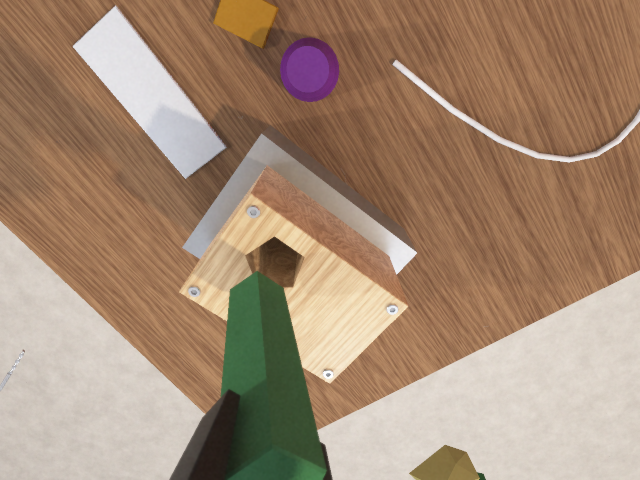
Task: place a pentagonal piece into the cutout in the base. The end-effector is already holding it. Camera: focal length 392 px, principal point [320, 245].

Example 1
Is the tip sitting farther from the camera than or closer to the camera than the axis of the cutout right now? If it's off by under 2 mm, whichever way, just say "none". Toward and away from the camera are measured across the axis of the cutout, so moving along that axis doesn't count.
Farther
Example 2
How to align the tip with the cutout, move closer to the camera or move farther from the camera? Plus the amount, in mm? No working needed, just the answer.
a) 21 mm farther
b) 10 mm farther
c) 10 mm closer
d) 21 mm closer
c
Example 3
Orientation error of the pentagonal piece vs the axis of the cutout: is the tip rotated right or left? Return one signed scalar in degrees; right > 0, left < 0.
-8
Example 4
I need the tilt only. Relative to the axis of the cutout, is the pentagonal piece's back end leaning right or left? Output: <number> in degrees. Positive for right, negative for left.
+8
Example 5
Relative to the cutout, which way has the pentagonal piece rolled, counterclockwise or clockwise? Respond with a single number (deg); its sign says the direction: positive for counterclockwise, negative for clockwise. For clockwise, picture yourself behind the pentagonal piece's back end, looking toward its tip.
-2
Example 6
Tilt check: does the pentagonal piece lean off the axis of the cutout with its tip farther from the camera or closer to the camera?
Farther
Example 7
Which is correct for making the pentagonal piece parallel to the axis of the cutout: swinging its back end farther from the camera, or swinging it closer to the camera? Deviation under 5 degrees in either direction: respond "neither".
Farther
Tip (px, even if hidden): [257, 296]
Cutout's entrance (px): [275, 265]
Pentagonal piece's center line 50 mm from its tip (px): [262, 364]
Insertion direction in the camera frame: [0.00, -0.40, 0.92]
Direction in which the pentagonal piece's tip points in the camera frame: [-0.18, -0.30, 0.94]
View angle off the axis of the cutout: 27 degrees
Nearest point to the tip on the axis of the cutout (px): [271, 277]
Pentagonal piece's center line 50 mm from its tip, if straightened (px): [233, 379]
